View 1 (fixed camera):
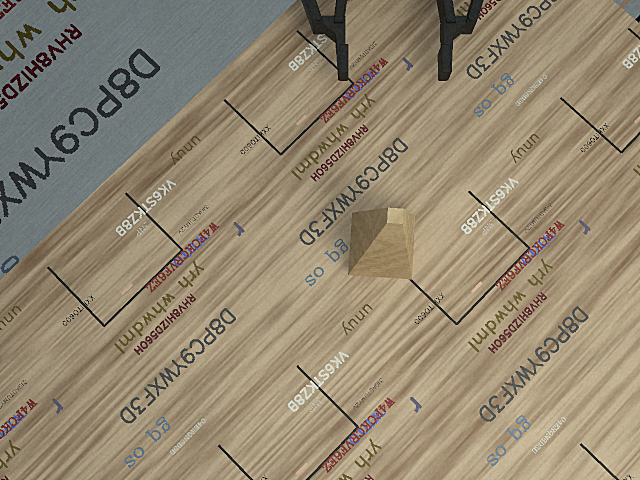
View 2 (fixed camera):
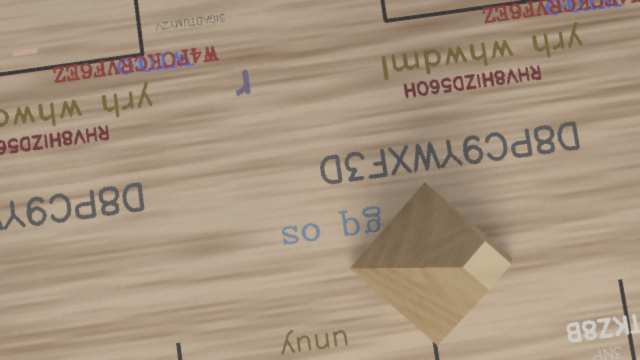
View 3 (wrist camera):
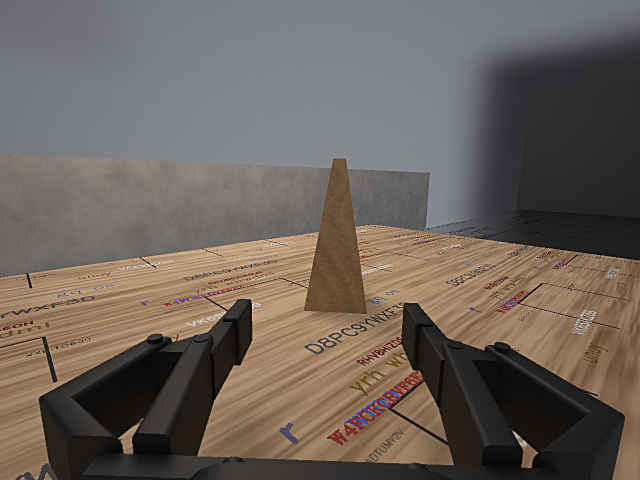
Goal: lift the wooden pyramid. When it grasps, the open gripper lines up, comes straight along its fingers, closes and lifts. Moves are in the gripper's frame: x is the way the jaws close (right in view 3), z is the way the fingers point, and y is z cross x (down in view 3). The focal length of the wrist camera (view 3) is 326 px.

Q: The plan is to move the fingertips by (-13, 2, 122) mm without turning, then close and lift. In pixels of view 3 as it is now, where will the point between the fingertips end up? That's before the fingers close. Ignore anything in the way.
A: (311, 259)

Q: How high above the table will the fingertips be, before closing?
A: 35 mm

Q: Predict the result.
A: A finger hits the wooden pyramid on the way in.
